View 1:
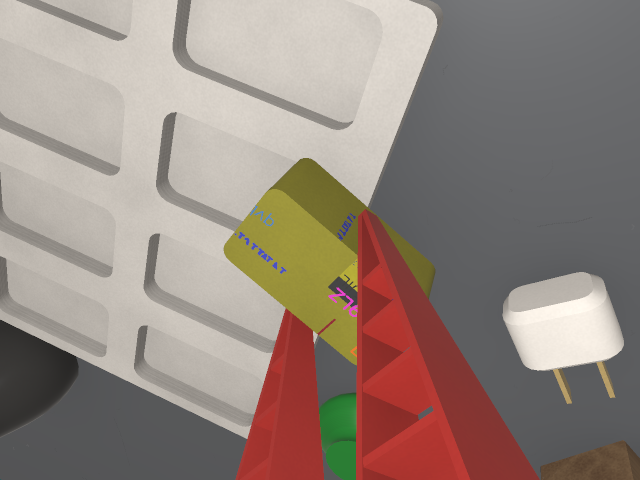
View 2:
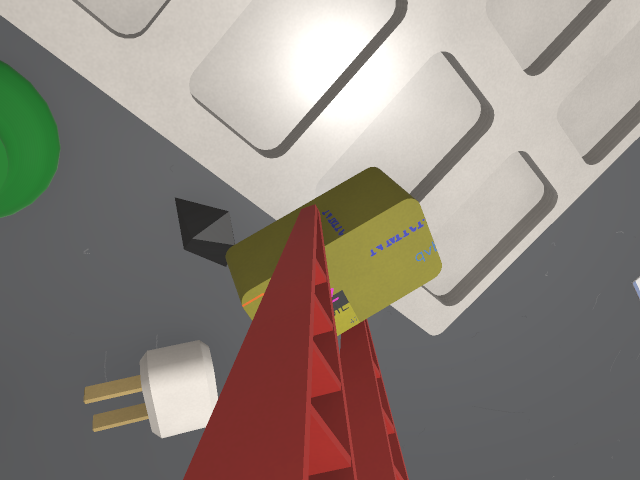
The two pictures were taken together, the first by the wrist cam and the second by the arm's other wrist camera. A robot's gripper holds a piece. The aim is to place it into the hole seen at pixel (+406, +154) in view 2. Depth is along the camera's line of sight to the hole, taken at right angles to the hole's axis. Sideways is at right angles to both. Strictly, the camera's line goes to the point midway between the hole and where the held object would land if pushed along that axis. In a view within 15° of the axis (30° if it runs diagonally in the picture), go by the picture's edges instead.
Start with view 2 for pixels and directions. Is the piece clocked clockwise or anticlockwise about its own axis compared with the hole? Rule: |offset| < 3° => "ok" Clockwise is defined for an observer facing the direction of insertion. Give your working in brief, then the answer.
Across its leading end, its midline runs from (244,287) to (393,200)
Matched to the hole, that would run from (263,304) to (379,178)
So it's rolled about 20° clockwise
Answer: Clockwise

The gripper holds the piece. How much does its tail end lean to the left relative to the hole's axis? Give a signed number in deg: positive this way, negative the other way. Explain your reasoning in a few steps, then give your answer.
Leading end at (319,243)
20 mm back along its center line: (342,276)
If it were straight, that would be at (341,276)
The difference has a component of 0.1 px to the right
At about 3.52 px/mm, that's 0.1 / 3.52 = 0.0 mm
Its tail end leans asin(0.0 / 20) = 0° that way
Answer: 0
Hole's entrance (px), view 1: (238,187)
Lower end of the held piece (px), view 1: (344,242)
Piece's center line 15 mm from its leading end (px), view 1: (330,266)
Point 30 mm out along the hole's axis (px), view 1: (190,229)
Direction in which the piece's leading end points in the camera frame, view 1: [0.30, -0.47, 0.83]
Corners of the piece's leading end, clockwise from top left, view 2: (220,252), (378,161), (407,234), (265,318)
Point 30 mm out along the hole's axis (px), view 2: (458,191)
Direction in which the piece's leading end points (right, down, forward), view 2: [-0.32, -0.47, 0.82]
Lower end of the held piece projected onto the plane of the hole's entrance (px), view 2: (318,241)
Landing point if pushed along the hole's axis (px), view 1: (345,240)
